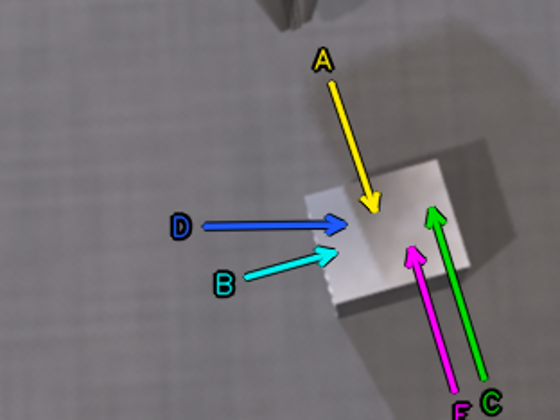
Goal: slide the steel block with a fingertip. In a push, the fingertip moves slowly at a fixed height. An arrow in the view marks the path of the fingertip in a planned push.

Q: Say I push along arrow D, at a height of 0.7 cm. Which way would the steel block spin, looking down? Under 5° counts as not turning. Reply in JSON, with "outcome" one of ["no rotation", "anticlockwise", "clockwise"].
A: {"outcome": "clockwise"}
